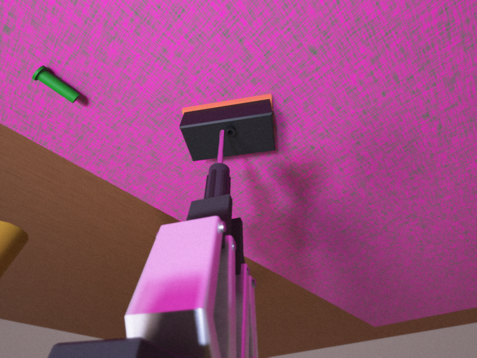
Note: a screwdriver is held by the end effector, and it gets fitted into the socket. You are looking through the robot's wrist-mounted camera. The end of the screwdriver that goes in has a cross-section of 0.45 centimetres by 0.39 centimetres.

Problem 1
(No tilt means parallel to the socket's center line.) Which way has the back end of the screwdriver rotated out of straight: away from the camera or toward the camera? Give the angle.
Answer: Away from the camera, 2°
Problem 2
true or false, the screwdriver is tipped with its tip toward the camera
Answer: true
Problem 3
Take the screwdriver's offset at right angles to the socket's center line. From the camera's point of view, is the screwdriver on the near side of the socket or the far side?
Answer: The near side.
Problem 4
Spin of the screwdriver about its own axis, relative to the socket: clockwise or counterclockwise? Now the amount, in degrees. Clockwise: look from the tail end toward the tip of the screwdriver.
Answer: Unclear from this view: probably between 24° clockwise and 32° counterclockwise. A closer look or another angle would help.
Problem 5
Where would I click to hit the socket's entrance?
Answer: (230, 132)
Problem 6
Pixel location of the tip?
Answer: (222, 131)
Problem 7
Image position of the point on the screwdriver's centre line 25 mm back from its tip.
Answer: (221, 149)
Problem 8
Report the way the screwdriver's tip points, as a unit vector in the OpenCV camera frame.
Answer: [0.00, -0.71, 0.71]
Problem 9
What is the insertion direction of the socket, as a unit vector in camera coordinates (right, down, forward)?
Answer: [0.01, -0.68, 0.73]
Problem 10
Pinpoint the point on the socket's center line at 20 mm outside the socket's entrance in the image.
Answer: (229, 145)
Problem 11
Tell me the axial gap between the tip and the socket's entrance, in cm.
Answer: 1.00
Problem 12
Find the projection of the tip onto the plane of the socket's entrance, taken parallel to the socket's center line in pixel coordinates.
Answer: (223, 125)
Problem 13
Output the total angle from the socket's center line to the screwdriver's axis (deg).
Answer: 2
